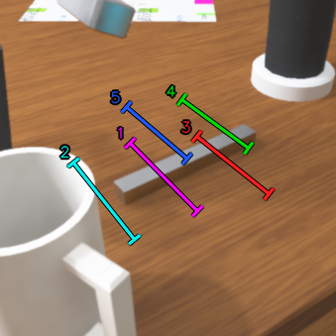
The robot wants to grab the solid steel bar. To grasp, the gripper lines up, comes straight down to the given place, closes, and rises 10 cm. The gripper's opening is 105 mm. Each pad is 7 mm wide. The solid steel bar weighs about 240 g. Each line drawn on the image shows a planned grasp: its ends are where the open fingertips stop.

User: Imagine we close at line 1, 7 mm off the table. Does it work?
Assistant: Yes.
